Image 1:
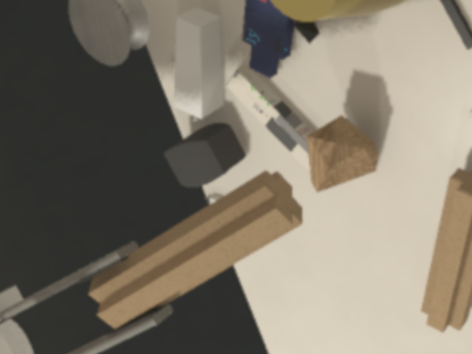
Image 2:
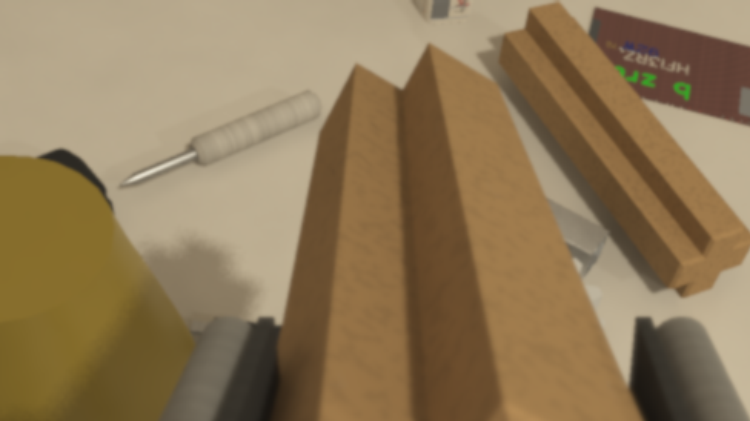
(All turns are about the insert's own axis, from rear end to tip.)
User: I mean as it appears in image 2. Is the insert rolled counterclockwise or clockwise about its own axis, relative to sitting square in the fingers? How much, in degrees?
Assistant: clockwise, 31°
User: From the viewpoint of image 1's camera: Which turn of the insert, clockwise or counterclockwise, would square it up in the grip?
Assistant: clockwise
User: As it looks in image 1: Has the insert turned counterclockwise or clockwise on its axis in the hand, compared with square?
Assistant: counterclockwise
